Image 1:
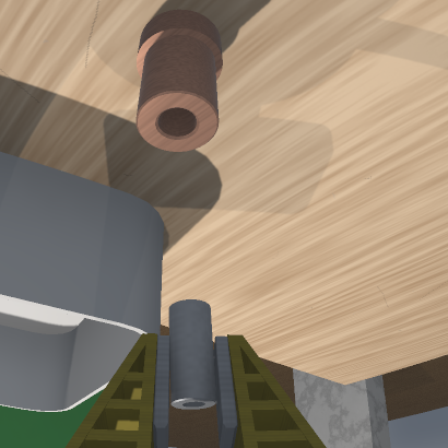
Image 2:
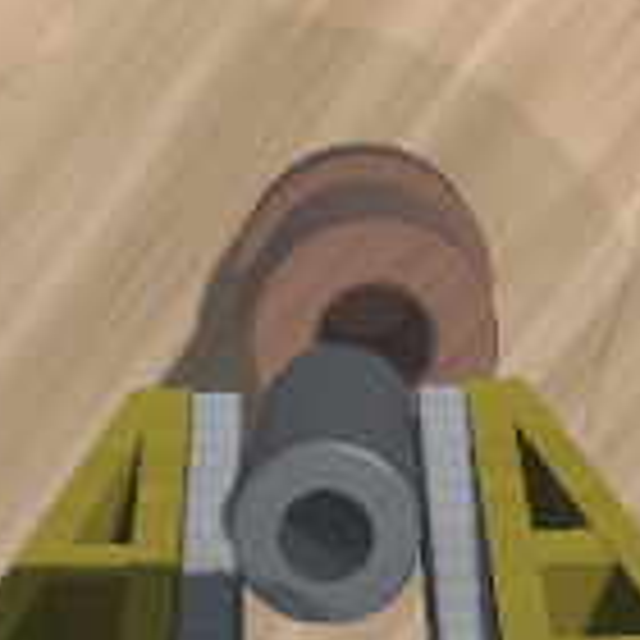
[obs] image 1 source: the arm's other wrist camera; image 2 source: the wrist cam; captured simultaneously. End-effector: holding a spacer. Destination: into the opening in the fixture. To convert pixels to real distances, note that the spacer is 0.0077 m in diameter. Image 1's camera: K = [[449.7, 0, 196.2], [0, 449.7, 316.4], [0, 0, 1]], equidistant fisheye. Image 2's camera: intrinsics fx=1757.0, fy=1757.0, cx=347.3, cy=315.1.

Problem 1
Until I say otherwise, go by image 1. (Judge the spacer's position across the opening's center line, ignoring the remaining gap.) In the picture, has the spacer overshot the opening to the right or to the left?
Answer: It has overshot to the right.

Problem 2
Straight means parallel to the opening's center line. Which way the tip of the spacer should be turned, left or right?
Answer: It should be turned to the right.

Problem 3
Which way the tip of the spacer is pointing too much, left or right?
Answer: It points too much to the left.

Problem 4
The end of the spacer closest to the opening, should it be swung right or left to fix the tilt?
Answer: It should be swung right.

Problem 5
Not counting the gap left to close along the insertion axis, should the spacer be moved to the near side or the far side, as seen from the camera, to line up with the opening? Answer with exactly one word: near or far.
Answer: near
